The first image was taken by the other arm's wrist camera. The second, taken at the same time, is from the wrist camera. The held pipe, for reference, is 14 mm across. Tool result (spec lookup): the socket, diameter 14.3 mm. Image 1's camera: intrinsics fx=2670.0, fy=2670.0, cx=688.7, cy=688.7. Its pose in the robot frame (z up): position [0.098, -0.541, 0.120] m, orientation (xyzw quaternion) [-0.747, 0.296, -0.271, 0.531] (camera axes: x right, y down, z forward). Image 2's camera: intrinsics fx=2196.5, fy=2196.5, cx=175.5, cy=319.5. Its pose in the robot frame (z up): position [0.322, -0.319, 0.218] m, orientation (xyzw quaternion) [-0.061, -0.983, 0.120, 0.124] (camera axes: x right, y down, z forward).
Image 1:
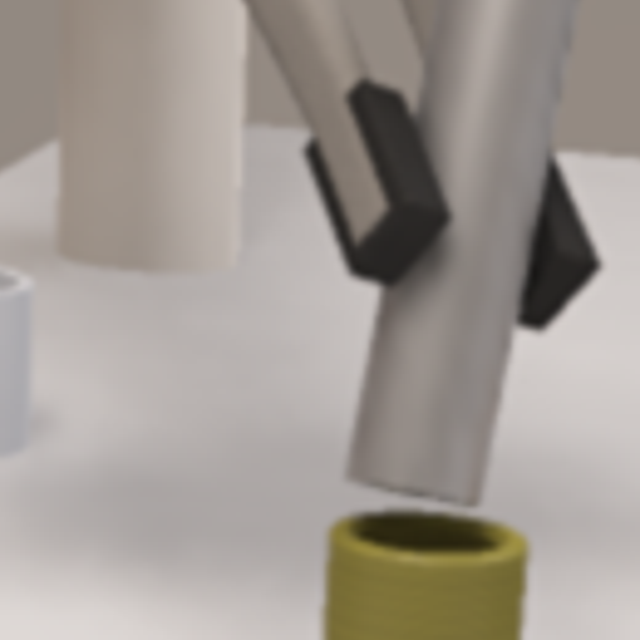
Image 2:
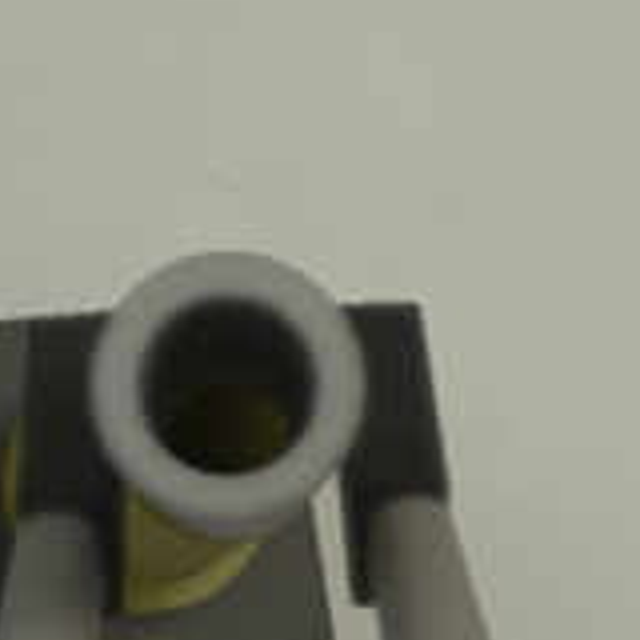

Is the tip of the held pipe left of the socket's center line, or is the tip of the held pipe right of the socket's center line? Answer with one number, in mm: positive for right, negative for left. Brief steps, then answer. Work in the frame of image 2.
Tip at (230, 447), socket at (216, 414)
Gap along the axis ≈ 3.4 mm
Pushed straight in, it lands at (219, 455)
Its miss has a component of 2.4 px right
Scale that way ≈ 12.36 px/mm
Offset = 2.4 / 12.36 = 0.2 mm
Answer: 0.2

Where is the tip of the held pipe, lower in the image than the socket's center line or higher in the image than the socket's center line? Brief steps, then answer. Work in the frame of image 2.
Tip at (230, 447), socket at (216, 414)
Gap along the axis ≈ 3.4 mm
Pushed straight in, it lands at (219, 455)
Its miss has a component of 41.7 px down in the image
Scale that way ≈ 12.48 px/mm
Offset = 41.7 / 12.48 = 3.3 mm
Answer: Lower

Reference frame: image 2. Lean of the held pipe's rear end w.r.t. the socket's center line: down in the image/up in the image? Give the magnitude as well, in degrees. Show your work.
Tip at (230, 447)
50 mm back along its center line: (227, 395)
If it were straight, that would be at (457, 270)
The difference has a component of 128.8 px down in the image
At about 17.65 px/mm, that's 128.8 / 17.65 = 7.3 mm
Its rear end leans asin(7.3 / 50) = 8° that way, so its tip points up in the image
Answer: Down, 8°

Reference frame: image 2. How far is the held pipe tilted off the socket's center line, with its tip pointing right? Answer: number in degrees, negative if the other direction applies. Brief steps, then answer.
Tip at (230, 447)
50 mm back along its center line: (227, 395)
If it were straight, that would be at (457, 270)
The difference has a component of 220.3 px left
At about 17.47 px/mm, that's 220.3 / 17.47 = 12.6 mm
Its rear end leans asin(12.6 / 50) = 15° that way, so its tip points right
Answer: 15

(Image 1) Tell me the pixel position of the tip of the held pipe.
(411, 493)

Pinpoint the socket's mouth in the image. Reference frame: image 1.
(429, 533)

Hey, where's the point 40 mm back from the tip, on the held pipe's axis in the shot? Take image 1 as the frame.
(488, 102)

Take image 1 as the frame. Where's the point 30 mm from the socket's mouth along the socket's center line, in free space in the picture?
(448, 233)

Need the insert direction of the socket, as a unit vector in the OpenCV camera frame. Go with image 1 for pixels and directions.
[-0.09, 0.95, 0.29]

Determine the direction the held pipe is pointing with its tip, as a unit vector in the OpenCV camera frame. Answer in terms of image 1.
[-0.19, 0.98, 0.02]

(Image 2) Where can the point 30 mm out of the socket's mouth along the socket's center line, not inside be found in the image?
(328, 318)

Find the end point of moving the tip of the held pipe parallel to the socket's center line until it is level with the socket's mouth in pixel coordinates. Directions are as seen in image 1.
(409, 525)

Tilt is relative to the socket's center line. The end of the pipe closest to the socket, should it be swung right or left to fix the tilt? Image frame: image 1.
It should be swung right.

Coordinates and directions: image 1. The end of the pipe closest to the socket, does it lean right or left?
It leans left.

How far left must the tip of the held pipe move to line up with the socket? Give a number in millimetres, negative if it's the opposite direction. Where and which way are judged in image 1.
-2.0

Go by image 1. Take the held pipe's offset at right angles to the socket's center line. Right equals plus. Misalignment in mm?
-2.0 mm
